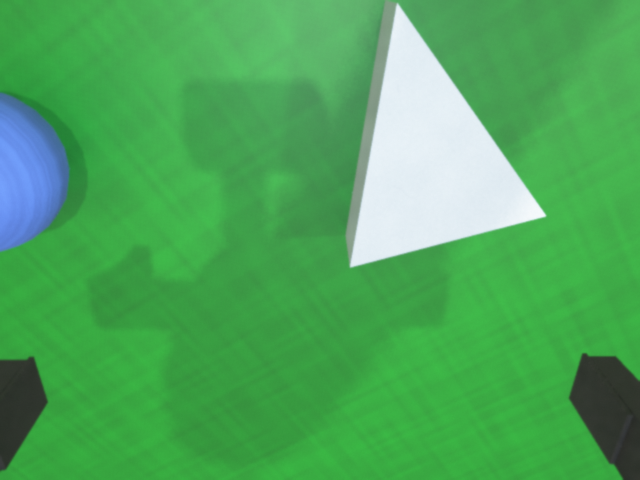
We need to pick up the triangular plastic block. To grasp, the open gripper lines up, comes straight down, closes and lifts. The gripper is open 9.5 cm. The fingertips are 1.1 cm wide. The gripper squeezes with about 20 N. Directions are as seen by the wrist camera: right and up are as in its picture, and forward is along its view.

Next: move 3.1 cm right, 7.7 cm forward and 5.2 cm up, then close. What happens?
It's held firmly, and lifts cleanly.

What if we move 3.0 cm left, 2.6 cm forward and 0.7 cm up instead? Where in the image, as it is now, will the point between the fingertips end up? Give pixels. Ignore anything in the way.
(182, 317)

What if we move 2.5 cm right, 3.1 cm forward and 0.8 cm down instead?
(419, 376)
